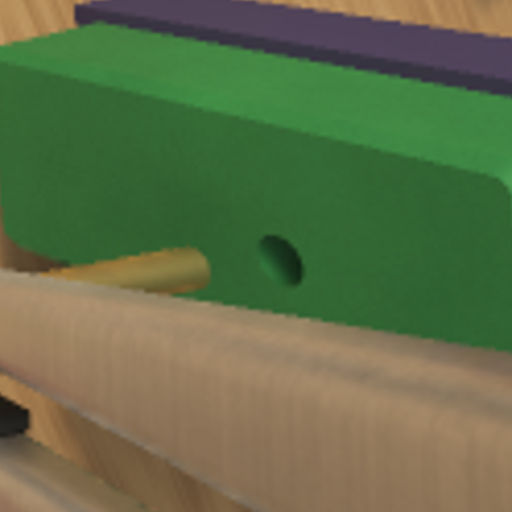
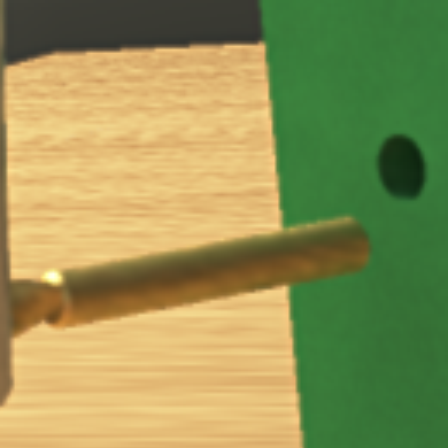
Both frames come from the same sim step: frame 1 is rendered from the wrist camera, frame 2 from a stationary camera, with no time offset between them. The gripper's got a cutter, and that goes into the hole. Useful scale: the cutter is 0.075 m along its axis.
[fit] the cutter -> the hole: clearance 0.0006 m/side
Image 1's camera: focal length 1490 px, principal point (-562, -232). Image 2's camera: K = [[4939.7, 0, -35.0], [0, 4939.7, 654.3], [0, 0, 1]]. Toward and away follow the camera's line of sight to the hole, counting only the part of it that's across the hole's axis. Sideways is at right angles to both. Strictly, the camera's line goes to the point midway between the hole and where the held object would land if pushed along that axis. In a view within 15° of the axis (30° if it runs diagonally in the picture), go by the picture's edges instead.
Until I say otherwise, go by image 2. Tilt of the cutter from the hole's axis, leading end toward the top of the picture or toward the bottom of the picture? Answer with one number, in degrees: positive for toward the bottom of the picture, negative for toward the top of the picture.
+2
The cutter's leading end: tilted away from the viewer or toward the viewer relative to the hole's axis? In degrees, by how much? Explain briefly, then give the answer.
If it were straight, the cutter would be seen about 47° from end-on
It's seen about 53° from end-on
Its rear end leans 53 - 47 = 6° away from the viewer, so its leading end points toward the viewer
Answer: 6 deg toward
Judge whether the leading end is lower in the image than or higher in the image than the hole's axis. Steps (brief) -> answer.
Leading end at (356, 244), hole at (401, 167)
Gap along the axis ≈ 7.2 mm
Pushed straight in, it lands at (413, 231)
Its miss has a component of 64.1 px toward the bottom of the picture
Scale that way ≈ 11.07 px/mm
Offset = 64.1 / 11.07 = 5.8 mm
Answer: lower
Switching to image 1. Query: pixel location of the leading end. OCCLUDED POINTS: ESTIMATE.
(195, 267)
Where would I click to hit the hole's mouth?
(279, 261)
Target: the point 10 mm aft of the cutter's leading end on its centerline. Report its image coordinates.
(133, 279)
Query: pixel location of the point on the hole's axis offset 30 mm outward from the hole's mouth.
(85, 323)
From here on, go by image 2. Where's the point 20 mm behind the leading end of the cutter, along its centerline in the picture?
(177, 277)
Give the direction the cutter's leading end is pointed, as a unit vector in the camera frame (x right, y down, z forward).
[0.83, -0.19, 0.53]
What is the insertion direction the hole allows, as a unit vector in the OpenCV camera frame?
[0.77, -0.22, 0.61]
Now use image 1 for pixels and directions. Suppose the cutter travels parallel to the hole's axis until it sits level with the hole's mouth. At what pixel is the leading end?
(239, 253)
